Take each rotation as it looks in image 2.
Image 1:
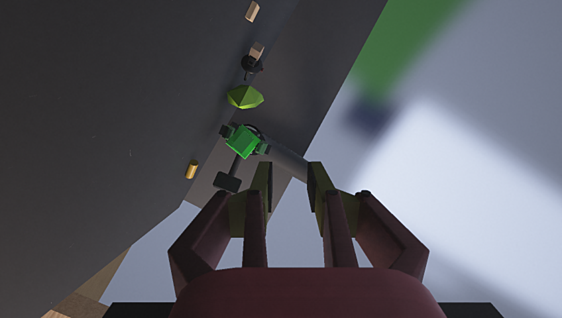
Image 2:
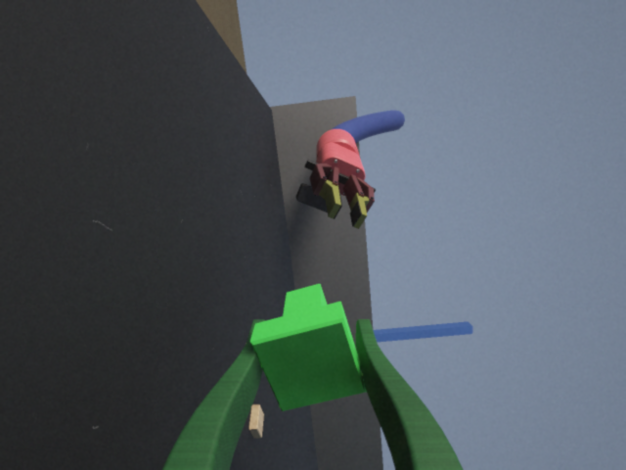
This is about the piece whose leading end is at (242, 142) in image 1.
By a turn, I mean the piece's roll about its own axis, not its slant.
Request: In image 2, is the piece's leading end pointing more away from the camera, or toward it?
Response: away
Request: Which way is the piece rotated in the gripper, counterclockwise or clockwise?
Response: counterclockwise
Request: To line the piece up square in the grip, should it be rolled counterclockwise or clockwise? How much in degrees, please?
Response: clockwise, 17 degrees
